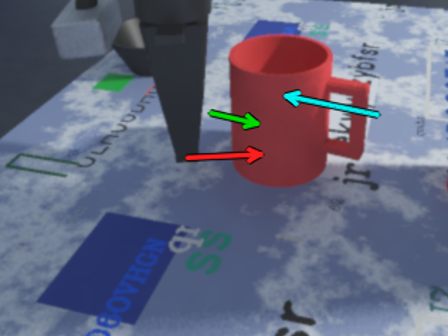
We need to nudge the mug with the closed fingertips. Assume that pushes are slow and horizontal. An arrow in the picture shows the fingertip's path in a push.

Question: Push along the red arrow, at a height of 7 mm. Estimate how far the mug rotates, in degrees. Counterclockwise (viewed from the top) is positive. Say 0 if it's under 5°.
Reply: 0
